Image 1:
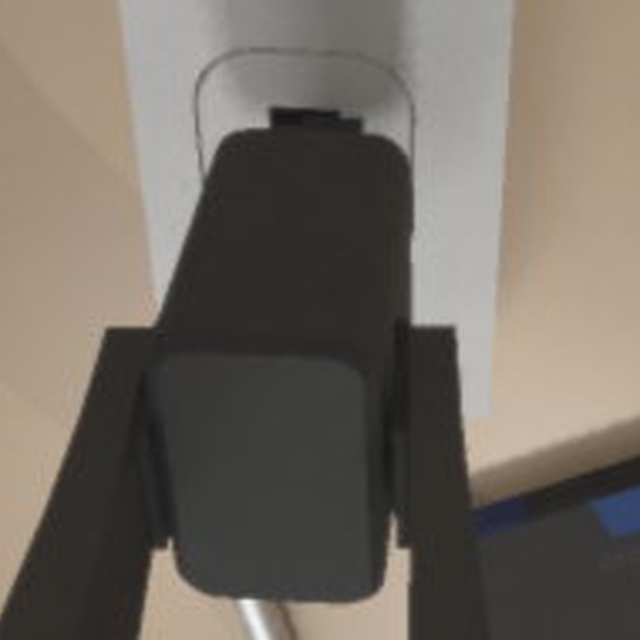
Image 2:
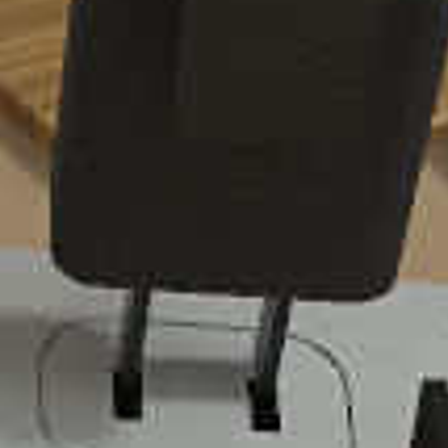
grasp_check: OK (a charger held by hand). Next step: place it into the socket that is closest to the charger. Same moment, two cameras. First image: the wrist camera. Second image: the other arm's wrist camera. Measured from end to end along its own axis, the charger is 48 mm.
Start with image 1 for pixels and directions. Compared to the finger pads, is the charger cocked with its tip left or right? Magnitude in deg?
right, 4 deg

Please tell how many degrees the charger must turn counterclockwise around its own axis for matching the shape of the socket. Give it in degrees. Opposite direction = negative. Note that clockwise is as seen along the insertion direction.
-1

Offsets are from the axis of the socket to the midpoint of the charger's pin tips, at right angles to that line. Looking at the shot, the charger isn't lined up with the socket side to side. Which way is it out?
Right
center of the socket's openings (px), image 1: (306, 170)
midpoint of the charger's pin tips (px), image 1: (337, 173)
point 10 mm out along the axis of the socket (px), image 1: (293, 223)
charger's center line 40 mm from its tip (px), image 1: (283, 419)
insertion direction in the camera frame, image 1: [0.07, -0.64, 0.76]
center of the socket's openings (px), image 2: (195, 399)
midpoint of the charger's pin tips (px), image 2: (194, 374)
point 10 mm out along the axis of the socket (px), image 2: (211, 314)
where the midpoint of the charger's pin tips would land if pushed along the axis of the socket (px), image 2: (194, 376)
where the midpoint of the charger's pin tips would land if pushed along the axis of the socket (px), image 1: (337, 172)

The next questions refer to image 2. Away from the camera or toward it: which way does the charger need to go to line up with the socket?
toward

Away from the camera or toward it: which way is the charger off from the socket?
away
